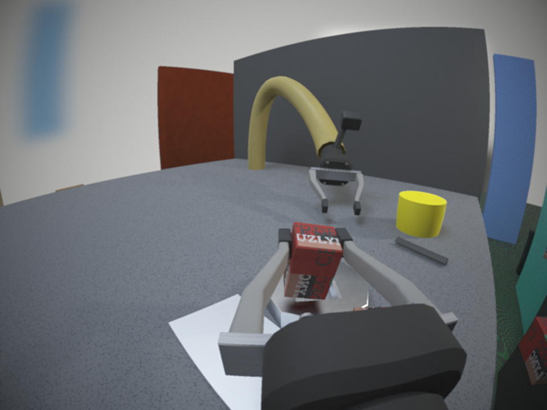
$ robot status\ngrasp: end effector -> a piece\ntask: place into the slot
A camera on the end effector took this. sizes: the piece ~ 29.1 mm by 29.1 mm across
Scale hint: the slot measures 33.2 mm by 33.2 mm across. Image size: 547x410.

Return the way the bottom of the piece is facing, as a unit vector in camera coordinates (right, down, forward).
[-0.14, 0.88, 0.44]
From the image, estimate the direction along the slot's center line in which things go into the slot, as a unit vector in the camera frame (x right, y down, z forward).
[0.00, 0.95, 0.30]
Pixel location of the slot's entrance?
(314, 285)
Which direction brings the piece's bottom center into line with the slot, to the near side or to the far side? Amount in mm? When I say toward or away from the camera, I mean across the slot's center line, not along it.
15.0 mm to the far side
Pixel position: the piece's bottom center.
(302, 284)
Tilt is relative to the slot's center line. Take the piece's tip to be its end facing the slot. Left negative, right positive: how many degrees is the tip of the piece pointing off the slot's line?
-10°
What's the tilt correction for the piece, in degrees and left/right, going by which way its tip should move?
10° right
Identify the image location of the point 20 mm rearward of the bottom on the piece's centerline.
(309, 264)
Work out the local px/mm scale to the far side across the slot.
0.7
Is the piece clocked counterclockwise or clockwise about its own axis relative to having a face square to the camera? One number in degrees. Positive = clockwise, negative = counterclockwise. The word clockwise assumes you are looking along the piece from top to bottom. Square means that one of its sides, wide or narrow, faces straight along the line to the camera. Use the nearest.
-17
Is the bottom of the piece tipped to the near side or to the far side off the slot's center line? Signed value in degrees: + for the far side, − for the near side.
8
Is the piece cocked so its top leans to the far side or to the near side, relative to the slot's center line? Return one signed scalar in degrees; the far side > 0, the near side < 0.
-8
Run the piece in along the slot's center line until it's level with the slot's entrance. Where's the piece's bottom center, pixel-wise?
(302, 296)
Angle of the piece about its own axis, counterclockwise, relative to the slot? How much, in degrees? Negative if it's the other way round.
-2
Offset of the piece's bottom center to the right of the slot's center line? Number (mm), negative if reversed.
-8.7
